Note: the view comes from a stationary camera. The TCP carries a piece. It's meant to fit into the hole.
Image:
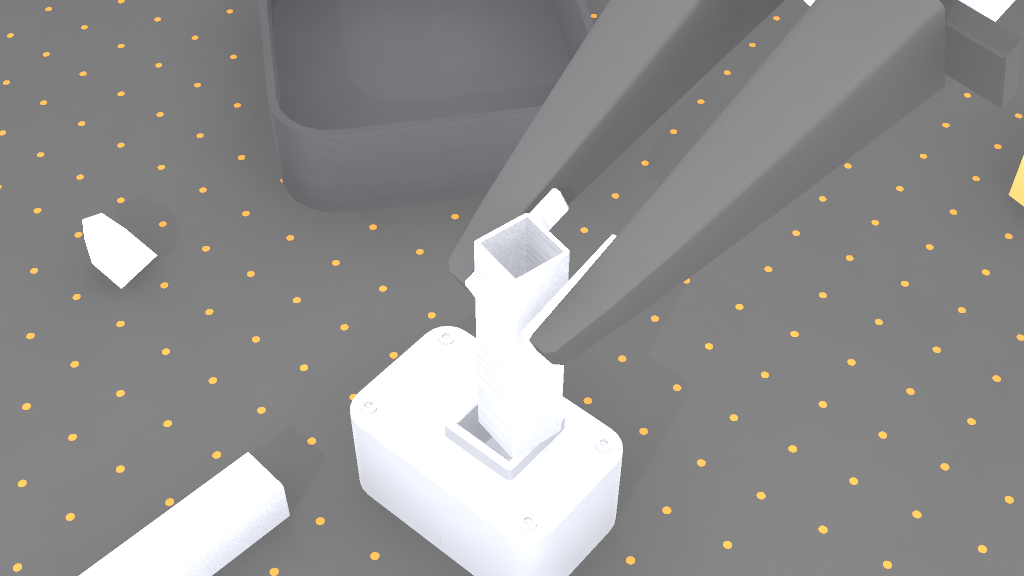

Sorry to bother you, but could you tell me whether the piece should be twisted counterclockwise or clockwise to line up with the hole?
Counterclockwise

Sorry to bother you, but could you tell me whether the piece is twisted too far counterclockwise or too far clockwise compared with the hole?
Clockwise

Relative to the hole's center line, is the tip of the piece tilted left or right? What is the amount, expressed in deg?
0°

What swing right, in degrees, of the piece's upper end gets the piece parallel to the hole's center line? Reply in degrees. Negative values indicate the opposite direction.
0

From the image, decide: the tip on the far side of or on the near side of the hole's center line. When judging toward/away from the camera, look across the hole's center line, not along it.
Near side

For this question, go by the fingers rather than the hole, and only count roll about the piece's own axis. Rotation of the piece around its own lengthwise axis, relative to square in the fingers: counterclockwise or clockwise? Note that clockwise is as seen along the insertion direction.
Clockwise
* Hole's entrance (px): (504, 419)
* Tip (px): (519, 424)
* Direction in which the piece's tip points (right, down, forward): [0.00, 0.66, 0.75]

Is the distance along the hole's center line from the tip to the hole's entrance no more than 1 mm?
Yes
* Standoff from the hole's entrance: 0 mm
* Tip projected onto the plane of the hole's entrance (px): (519, 424)
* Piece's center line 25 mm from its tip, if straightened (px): (520, 360)
